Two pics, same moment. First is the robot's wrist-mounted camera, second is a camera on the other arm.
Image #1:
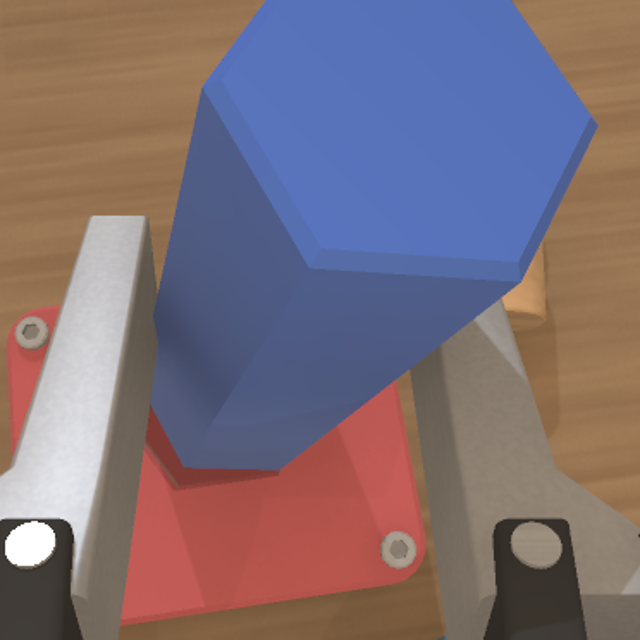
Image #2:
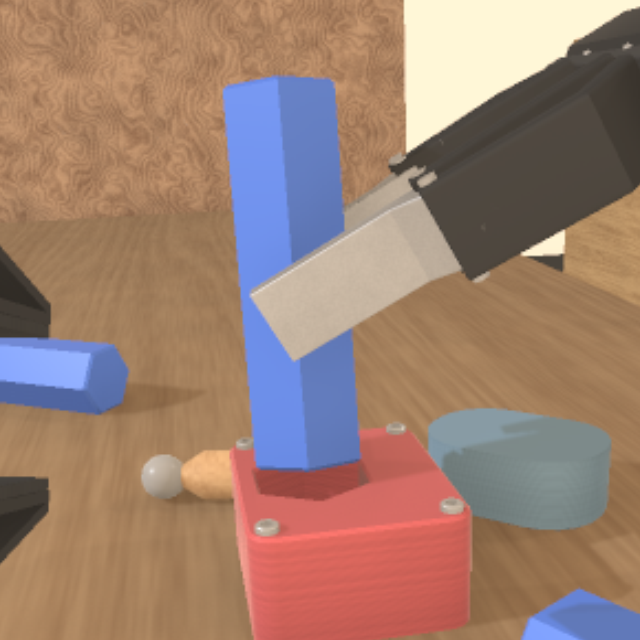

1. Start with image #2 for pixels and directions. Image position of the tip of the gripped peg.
[308, 460]
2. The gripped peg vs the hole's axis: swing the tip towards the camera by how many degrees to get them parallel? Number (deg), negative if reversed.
-11
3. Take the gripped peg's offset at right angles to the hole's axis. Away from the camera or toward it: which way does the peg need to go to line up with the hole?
toward
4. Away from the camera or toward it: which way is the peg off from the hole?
away
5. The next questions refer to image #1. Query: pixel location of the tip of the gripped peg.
[232, 387]
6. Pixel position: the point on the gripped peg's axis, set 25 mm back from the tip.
[254, 352]
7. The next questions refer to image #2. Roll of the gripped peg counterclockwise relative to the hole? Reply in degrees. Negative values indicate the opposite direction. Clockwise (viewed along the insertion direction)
-8
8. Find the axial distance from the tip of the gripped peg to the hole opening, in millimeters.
3.1
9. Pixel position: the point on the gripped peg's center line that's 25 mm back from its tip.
[302, 375]
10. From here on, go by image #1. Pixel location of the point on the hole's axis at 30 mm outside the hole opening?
[203, 356]
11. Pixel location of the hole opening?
[215, 394]
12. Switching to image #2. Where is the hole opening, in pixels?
[311, 474]
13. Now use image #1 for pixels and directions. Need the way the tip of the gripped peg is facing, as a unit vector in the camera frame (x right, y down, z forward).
[-0.19, 0.34, 0.92]
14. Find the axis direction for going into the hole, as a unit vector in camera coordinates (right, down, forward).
[0.00, 0.33, 0.95]
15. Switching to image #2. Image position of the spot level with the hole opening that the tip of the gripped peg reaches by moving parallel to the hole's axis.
[309, 470]
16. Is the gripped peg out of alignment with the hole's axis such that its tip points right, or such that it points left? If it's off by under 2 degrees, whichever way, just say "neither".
neither
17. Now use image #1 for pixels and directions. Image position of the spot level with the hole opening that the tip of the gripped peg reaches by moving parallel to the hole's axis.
[233, 391]
